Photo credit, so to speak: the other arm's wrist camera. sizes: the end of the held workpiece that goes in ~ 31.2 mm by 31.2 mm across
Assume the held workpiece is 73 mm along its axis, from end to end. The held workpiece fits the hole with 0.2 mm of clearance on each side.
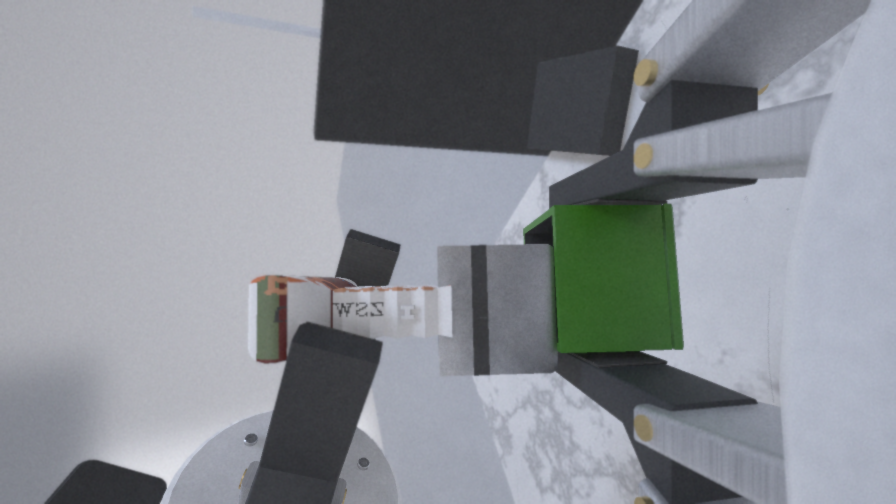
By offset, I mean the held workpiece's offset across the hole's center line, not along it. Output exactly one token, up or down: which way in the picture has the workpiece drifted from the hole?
down
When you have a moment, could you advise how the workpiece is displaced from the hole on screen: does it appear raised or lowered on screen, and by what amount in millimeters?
Lowered, 6.7 mm
